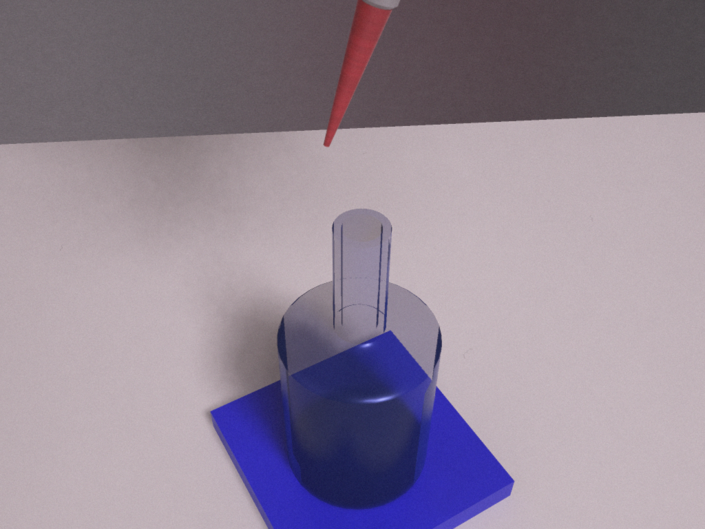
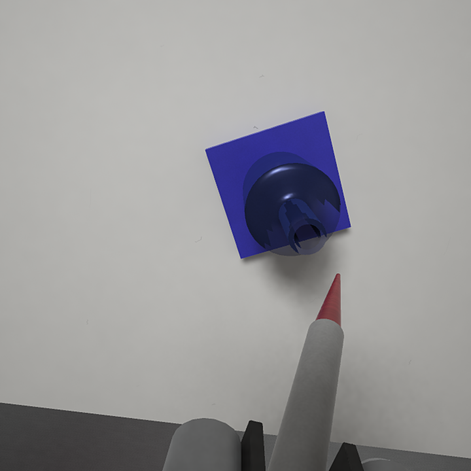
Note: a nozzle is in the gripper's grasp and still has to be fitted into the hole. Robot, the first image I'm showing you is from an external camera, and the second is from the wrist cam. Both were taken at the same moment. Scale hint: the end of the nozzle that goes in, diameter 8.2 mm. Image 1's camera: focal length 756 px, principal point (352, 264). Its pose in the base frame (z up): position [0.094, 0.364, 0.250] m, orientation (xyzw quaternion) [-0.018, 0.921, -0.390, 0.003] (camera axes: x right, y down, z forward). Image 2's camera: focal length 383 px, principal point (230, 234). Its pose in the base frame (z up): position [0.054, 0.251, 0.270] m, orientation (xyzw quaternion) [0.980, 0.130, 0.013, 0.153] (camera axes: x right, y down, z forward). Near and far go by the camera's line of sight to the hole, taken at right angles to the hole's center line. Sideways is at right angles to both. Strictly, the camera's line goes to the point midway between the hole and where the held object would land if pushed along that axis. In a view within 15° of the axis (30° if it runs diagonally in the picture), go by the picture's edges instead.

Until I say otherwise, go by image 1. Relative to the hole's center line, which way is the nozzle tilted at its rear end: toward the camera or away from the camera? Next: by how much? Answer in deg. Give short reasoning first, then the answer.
If it were straight, the nozzle would be seen about 55° from end-on
It's seen about 63° from end-on
Its rear end leans 63 - 55 = 8° away from the camera, so its tip points toward the camera
=> Away, 8°
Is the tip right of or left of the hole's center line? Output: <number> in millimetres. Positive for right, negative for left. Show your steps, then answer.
Tip at (326, 145), hole at (362, 227)
Gap along the axis ≈ 22.7 mm
Pushed straight in, it lands at (327, 214)
Its miss has a component of 34.4 px left
Scale that way ≈ 3.69 px/mm
Offset = 34.4 / 3.69 = 9.3 mm
=> -9.3
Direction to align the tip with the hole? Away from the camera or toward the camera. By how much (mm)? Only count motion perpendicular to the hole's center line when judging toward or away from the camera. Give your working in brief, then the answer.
Image 1: tip at (326, 145), hole at (362, 227)
Image 2: tip at (338, 275), hole at (307, 237)
Let g be the gap along the axis, d the offset away from image 1's camera, and s the offset to the right in image 1
s ≈ -9.3 mm
In image 1 it looks 20.6 mm out along the axis: 0.75 g + 0.66 d + 0.02 s = 20.6
In image 2 it looks 2.8 mm across the axis (right is positive): -0.69 d - 0.72 s = 2.8
Solving: g = 22.7 mm, d = 5.6 mm
=> Toward, 5.6 mm
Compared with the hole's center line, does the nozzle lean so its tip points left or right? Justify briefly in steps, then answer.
Tip at (326, 145)
30 mm back along its center line: (364, 34)
If it were straight, that would be at (324, 35)
The difference has a component of 40.2 px right
At about 4.39 px/mm, that's 40.2 / 4.39 = 9.2 mm
Its rear end leans asin(9.2 / 30) = 18° that way, so its tip points left
=> Left
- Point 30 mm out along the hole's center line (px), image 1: (364, 134)
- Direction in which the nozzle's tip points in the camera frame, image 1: [-0.31, 0.76, 0.57]
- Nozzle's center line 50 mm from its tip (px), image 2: (320, 358)
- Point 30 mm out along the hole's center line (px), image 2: (322, 263)
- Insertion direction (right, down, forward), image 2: [0.01, -0.30, 0.95]
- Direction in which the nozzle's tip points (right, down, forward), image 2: [0.34, -0.33, 0.88]
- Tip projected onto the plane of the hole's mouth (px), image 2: (324, 253)
